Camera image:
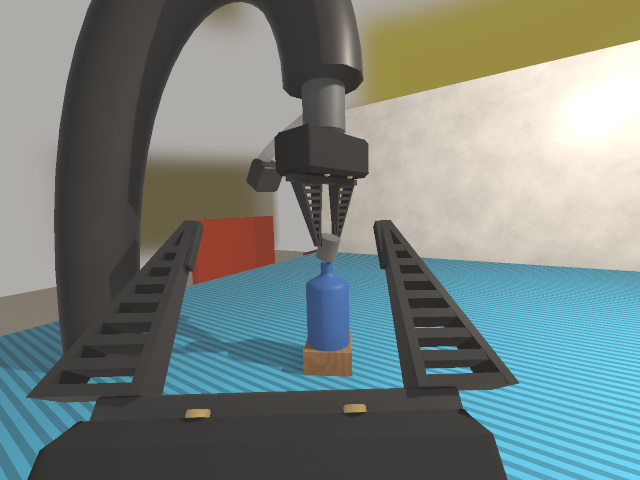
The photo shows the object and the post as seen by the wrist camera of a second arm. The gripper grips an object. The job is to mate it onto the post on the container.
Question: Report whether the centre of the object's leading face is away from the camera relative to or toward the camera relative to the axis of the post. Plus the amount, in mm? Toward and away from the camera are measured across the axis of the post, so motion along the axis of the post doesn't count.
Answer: Can't tell exactly from this view: probably between 12.0 mm toward and 11.0 mm away. I'd look again from closer, or from another side.

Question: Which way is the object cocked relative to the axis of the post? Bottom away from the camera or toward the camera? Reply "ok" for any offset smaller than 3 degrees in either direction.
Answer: Away

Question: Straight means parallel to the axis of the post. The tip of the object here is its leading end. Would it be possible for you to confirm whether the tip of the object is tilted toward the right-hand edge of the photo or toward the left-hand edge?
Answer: It is tilted toward the left-hand edge.
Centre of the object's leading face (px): (325,257)
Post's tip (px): (326,262)
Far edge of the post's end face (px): (326,261)
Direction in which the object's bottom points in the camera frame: [-0.22, 0.90, 0.37]
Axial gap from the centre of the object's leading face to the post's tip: 6.7 mm
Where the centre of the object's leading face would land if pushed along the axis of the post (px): (325,264)
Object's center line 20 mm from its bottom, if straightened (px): (324,237)
